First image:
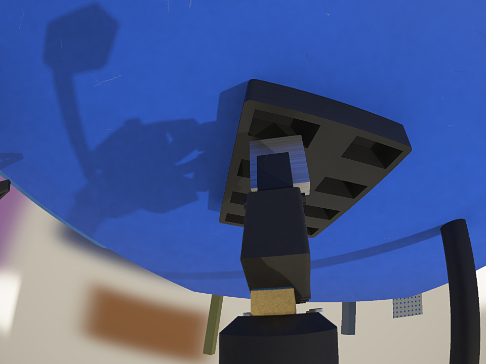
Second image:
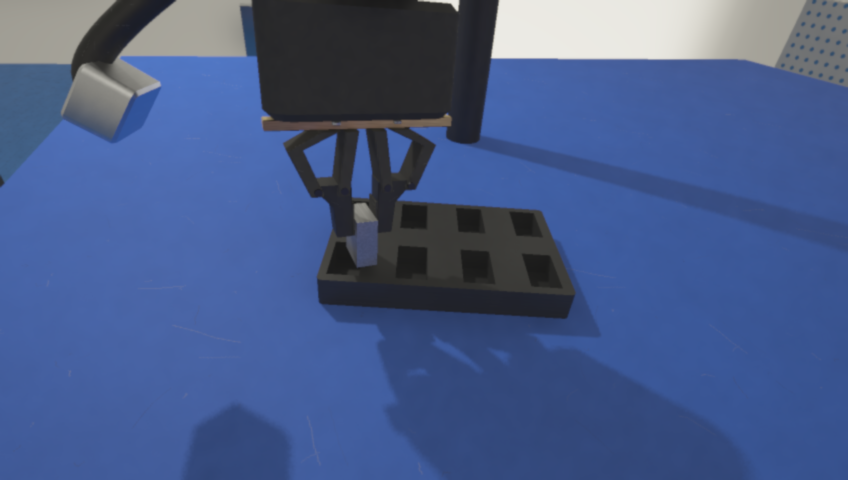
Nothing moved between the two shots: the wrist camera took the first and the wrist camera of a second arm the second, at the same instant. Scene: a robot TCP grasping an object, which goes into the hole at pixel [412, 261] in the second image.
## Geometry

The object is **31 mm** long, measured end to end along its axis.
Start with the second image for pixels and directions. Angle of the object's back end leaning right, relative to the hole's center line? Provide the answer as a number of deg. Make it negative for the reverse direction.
0

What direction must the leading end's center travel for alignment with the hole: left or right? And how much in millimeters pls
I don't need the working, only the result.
Right, 33.7 mm

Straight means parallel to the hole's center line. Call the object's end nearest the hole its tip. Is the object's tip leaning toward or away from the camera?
It's leaning toward the camera.

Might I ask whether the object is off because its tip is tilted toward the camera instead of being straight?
Yes

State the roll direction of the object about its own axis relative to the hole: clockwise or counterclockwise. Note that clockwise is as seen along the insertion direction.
Counterclockwise

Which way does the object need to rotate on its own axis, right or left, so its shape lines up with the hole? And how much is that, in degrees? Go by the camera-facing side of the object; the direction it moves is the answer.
Left, 22°
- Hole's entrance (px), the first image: (264, 172)
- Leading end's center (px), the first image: (276, 145)
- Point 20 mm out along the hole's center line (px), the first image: (262, 198)
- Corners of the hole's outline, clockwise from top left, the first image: (241, 158), (294, 169), (285, 185), (236, 175)
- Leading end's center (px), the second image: (361, 255)
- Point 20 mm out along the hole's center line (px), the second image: (414, 236)
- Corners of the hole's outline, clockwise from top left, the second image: (398, 245), (427, 247), (427, 280), (395, 278)
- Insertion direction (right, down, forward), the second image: [-0.07, 0.83, 0.55]
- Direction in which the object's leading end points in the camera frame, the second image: [-0.06, 0.89, 0.45]
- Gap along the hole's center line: 3.5 mm
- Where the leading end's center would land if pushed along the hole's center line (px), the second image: (361, 259)
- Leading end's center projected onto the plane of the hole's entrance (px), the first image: (276, 140)

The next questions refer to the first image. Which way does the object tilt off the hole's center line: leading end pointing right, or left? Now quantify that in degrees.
Left, 7°
